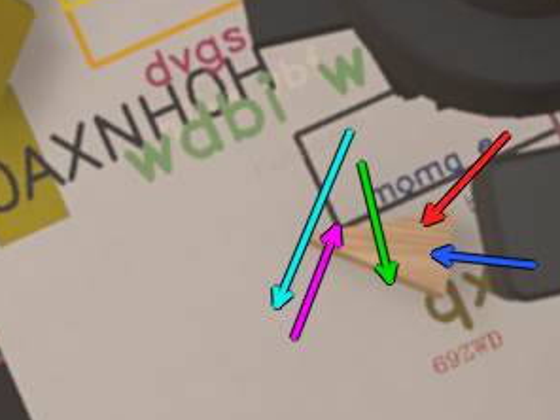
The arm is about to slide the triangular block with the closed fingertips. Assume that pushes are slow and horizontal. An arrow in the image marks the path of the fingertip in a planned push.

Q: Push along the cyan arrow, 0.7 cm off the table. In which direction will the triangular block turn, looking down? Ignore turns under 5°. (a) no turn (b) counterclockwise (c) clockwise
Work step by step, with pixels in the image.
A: The push goes from (350, 132) to (276, 305).
In the image, it goes mostly down.
The center of mass is at (399, 249).
The push's line passes left of the center of mass.
Pushing down, left of the center of mass, turns it counterclockwise.
Answer: b
